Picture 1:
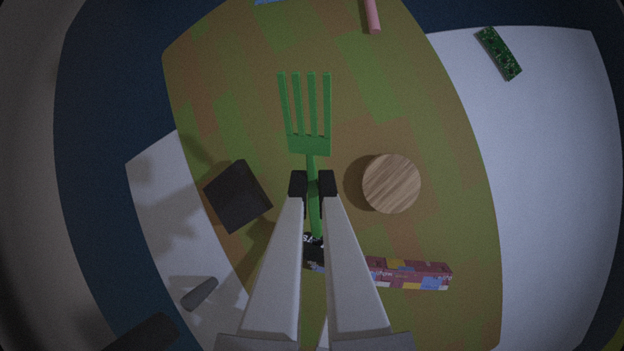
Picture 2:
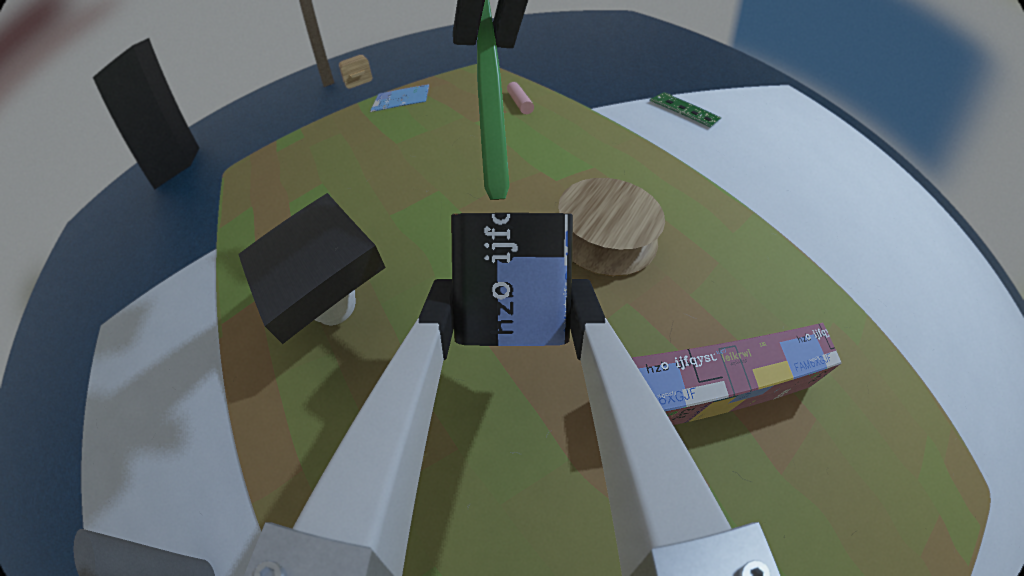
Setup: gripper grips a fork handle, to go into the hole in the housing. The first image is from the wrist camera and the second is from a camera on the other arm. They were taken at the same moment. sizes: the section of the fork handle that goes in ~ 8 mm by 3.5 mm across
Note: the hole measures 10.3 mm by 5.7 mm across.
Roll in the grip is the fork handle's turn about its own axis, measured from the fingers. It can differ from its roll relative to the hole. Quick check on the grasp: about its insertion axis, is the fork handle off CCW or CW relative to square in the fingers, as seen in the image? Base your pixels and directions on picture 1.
CW
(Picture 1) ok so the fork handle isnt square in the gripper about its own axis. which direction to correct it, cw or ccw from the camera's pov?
ccw
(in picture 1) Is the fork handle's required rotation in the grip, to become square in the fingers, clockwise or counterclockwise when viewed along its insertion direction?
Counterclockwise
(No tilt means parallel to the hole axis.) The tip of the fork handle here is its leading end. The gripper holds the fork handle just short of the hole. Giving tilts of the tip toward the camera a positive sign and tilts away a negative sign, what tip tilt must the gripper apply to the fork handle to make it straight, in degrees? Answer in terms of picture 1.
-5°
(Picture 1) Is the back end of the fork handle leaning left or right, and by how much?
Left, 4°
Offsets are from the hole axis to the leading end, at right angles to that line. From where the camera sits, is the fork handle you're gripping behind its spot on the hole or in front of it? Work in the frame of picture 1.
Behind
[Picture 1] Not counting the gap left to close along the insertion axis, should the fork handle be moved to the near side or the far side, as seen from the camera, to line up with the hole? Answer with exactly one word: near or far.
near
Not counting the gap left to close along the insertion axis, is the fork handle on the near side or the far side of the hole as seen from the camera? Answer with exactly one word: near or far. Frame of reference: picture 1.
far
